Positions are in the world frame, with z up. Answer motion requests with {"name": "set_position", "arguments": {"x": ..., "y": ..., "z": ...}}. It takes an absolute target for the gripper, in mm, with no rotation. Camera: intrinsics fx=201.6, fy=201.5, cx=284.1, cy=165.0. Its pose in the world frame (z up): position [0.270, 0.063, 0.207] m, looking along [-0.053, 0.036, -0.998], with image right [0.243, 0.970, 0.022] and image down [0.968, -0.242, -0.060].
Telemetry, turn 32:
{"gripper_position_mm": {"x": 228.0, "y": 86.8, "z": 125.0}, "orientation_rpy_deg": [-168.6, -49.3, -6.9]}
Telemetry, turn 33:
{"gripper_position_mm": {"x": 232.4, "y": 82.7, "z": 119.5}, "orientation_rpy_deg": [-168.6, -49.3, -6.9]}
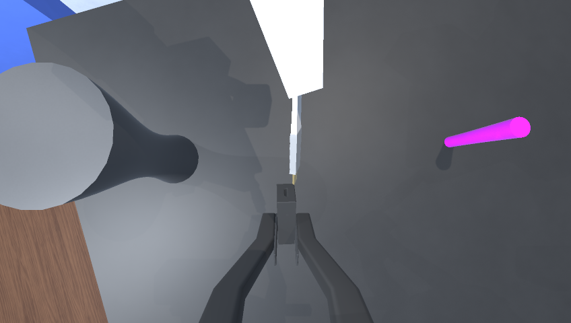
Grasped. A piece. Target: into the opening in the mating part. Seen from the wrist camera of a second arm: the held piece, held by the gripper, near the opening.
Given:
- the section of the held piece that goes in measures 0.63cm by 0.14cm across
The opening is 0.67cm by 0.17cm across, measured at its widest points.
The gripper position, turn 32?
{"x": 228.0, "y": 86.8, "z": 125.0}
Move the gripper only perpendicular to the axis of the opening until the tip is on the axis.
{"name": "set_position", "arguments": {"x": 236.6, "y": 76.1, "z": 126.3}}
